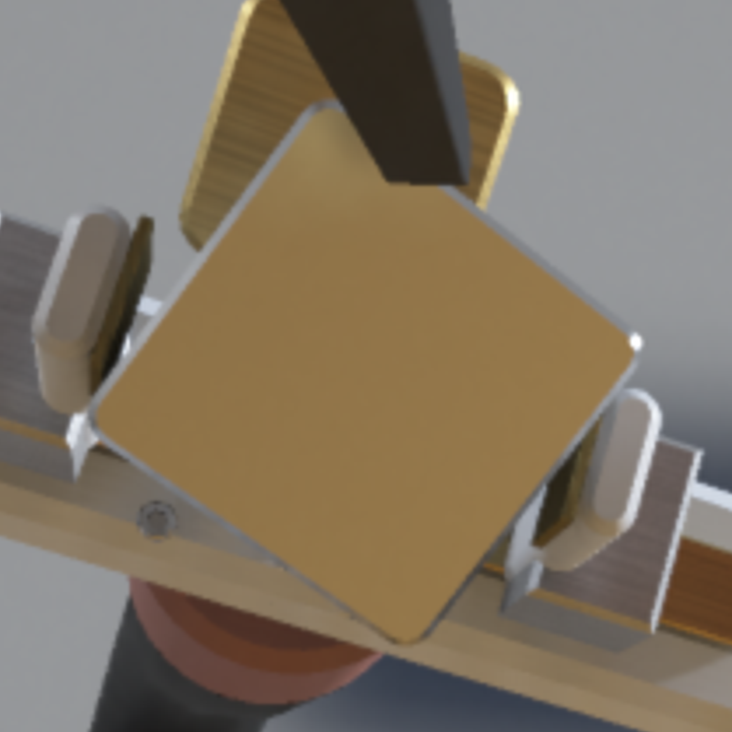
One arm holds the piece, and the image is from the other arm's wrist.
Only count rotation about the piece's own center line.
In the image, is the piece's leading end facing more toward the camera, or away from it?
Toward

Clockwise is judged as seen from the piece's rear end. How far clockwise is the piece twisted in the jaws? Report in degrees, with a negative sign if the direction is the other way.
-18
